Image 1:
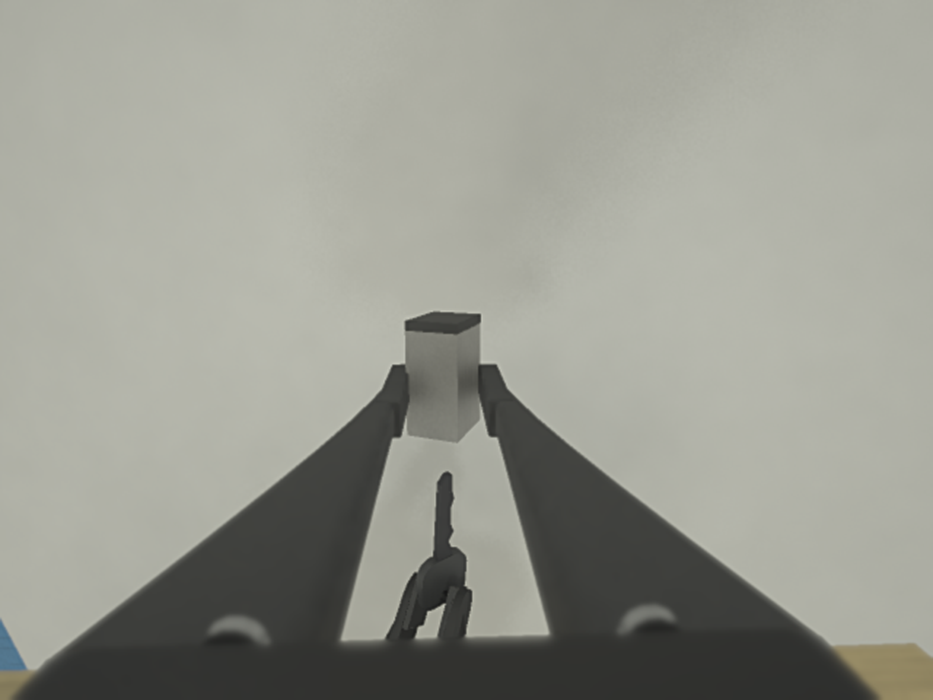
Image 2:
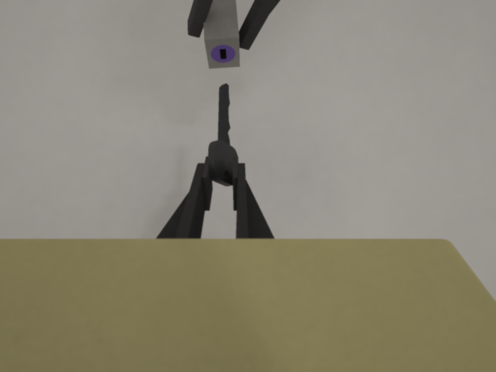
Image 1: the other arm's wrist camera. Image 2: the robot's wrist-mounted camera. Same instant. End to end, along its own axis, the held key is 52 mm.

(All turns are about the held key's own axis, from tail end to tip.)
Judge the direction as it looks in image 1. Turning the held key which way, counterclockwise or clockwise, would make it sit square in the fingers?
counterclockwise
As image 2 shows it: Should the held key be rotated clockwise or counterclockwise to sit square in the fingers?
clockwise
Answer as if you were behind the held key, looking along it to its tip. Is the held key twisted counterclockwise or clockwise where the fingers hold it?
counterclockwise
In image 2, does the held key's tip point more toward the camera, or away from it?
away
